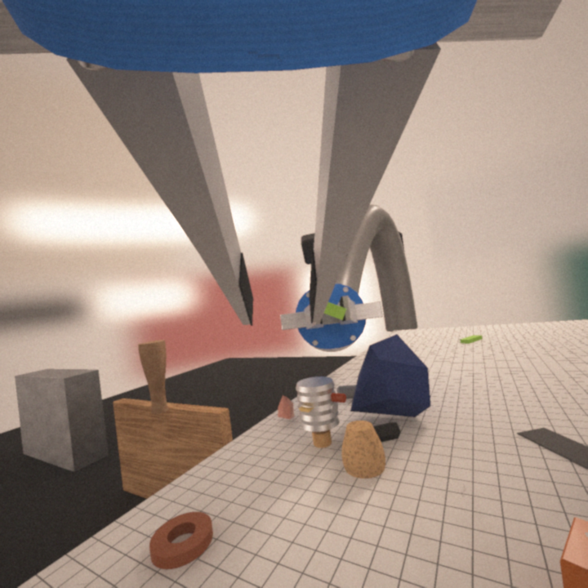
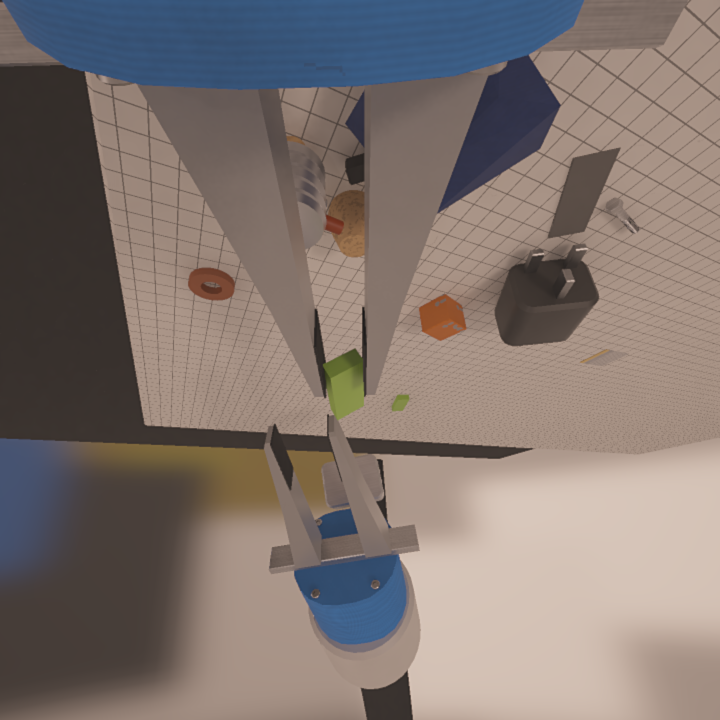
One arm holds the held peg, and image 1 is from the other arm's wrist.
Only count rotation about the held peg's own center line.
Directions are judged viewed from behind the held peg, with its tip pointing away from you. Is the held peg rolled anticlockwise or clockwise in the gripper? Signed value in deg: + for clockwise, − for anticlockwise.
-28

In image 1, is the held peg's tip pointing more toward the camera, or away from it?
toward
